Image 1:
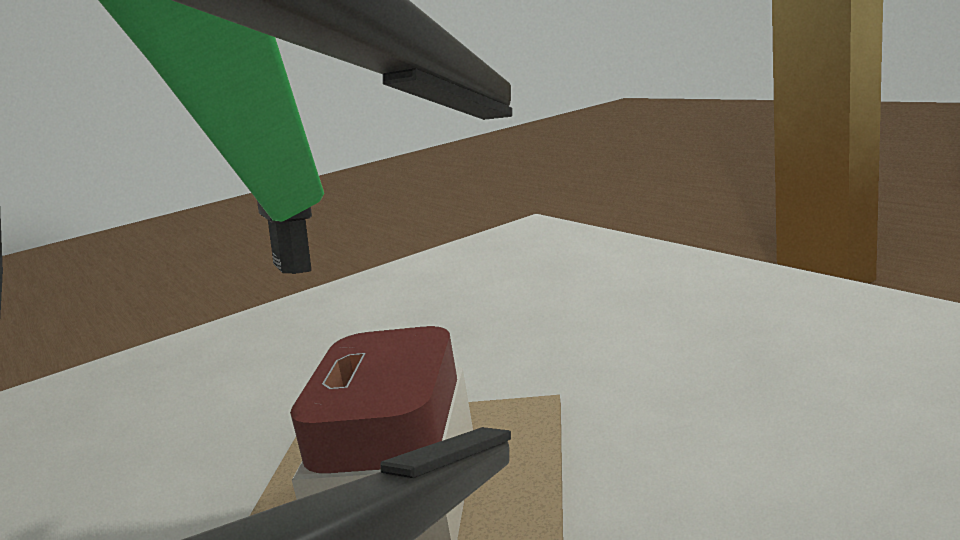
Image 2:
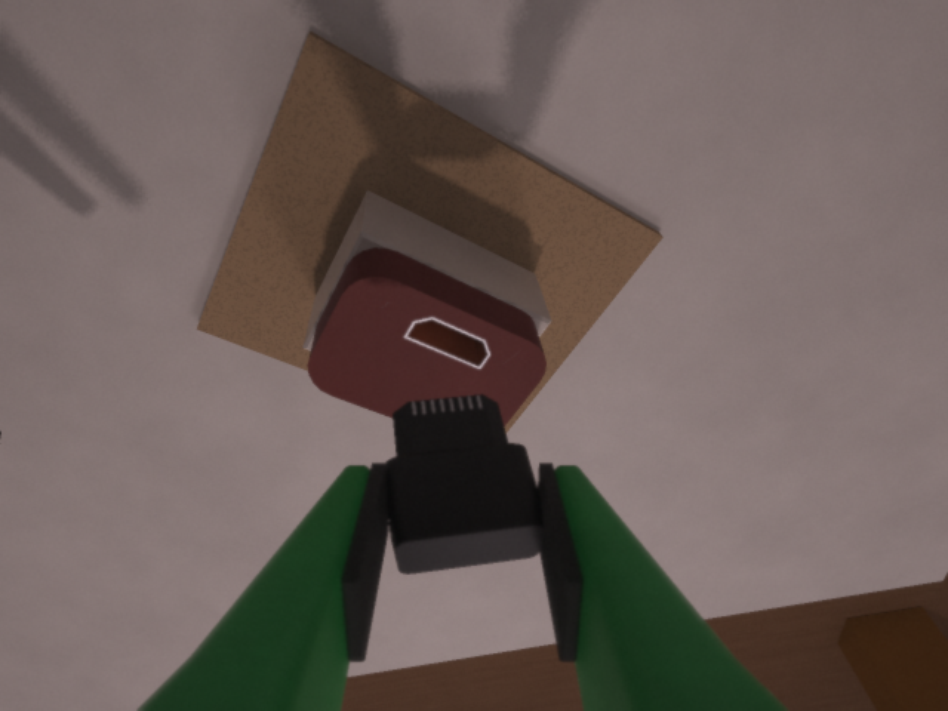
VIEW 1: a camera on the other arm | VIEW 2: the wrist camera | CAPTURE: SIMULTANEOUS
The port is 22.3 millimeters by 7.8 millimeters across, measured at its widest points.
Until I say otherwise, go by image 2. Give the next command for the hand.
Swing the gripped connector's back end 4° left and 7° to the near side, pivoting on its leading end. Roll it 30° clockwise, as seen from its back end. Shift the gripped connector 2.6 mm right and 8.8 mm to the far side. Then push it straight in.
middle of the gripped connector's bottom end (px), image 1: (291, 267)
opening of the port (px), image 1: (343, 370)
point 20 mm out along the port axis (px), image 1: (330, 311)
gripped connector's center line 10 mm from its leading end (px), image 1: (286, 233)
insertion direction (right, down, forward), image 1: [0.14, 0.94, 0.32]
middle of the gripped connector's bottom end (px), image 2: (445, 409)
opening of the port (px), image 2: (450, 341)
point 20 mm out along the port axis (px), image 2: (455, 388)
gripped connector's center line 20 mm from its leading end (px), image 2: (459, 488)
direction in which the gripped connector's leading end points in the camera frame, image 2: [-0.15, -0.67, 0.72]
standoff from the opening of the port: 37.6 mm
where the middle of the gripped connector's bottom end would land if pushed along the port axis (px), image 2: (438, 314)
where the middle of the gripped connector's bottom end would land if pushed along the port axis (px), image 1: (318, 383)
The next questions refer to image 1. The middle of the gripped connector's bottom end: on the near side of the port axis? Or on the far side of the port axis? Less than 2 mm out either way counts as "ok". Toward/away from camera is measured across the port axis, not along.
near side
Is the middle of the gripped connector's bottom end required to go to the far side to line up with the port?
yes
